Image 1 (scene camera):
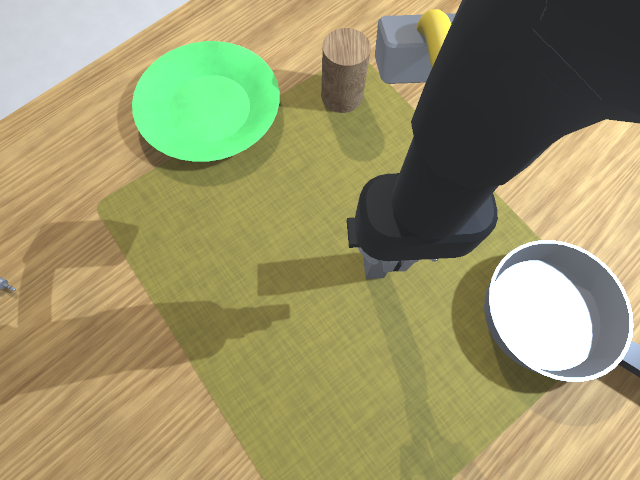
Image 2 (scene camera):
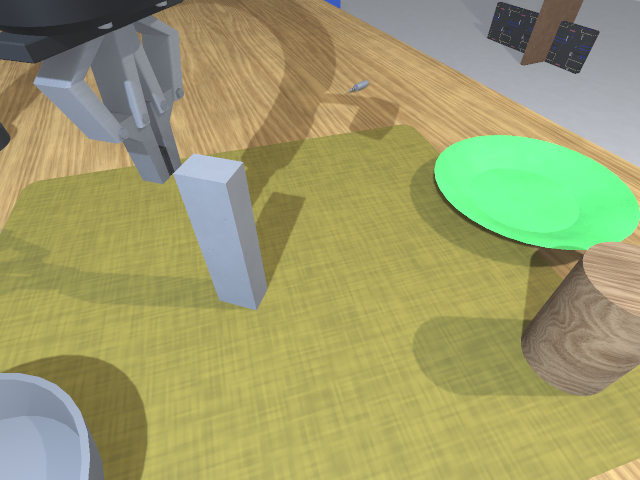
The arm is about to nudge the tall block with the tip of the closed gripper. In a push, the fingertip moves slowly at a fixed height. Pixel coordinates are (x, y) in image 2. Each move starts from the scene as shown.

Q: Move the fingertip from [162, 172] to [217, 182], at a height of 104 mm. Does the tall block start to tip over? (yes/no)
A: yes

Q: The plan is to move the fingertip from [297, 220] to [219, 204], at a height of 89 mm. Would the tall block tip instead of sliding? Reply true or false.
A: true
